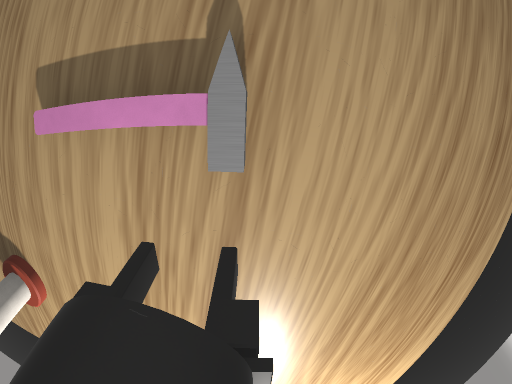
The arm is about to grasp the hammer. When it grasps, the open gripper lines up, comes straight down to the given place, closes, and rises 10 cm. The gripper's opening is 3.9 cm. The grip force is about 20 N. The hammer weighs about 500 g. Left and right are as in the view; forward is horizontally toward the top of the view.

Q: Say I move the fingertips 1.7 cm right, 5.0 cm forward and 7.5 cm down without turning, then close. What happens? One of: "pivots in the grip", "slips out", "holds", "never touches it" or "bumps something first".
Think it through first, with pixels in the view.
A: Open fingertips: (203, 146) and (253, 147)
Their height above the table: 1.3 cm
Way in: clear.
The fingers overlap it by 1.4 cm from their tips.
Width at the pads: 2.6 cm
Once gripped, the pads press on it head-on.
Weight: about 500 g
Center of mass: (214, 113), 2.8 cm horizontally from the middle of where it's gripped
The pads can hold that.
Answer: holds

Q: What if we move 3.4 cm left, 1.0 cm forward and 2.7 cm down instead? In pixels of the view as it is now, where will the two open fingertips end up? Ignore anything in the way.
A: (123, 218) and (174, 221)

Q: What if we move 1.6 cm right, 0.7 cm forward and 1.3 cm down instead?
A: (186, 234) and (250, 237)

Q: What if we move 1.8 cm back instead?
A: (163, 279) and (224, 284)

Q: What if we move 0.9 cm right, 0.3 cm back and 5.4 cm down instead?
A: (192, 220) and (243, 222)

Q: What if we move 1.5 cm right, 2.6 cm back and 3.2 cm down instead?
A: (196, 261) and (249, 264)

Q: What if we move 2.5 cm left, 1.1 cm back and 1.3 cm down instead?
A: (133, 256) and (186, 261)

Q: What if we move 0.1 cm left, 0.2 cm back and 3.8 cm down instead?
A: (174, 228) and (227, 230)

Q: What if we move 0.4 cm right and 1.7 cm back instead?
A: (169, 278) and (231, 282)
